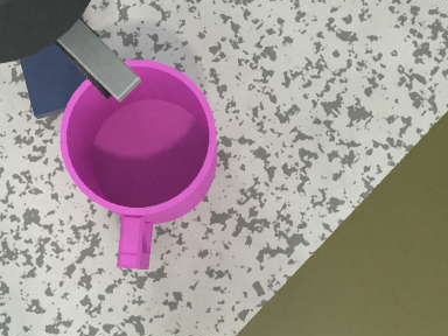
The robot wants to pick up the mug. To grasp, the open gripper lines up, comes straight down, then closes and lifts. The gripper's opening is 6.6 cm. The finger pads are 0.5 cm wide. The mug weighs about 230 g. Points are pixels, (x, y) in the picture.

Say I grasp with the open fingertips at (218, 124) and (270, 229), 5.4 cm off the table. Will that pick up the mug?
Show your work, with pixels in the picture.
Way in: a finger hits the mug at (209, 104).
Answer: No
